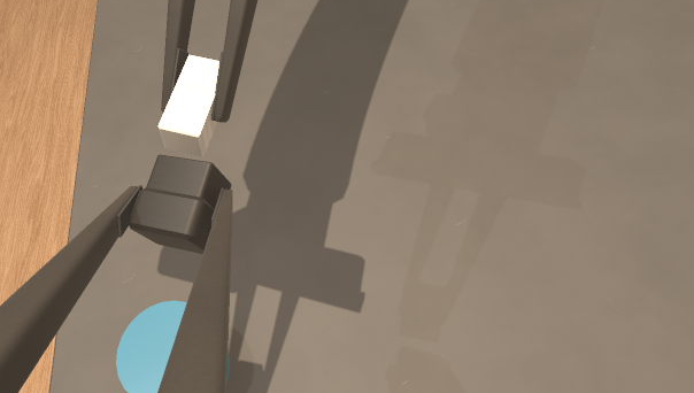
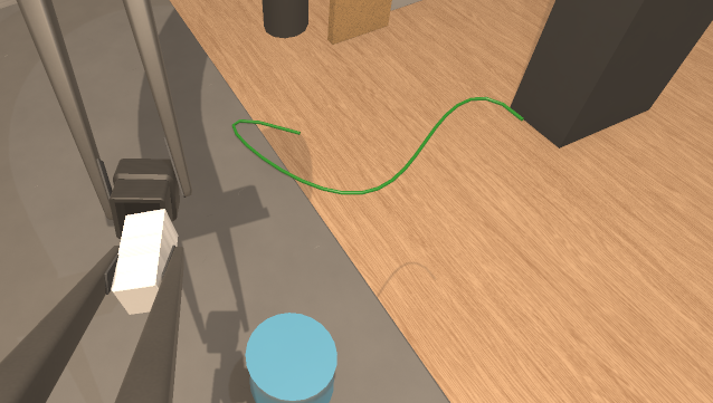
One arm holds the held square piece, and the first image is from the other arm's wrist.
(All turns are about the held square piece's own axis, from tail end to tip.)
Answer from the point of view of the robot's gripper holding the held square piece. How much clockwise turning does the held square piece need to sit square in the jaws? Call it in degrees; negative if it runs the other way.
13
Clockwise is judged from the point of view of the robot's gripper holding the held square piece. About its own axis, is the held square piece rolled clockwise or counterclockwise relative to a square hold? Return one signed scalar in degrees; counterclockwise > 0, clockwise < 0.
13
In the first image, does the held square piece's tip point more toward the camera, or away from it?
Toward
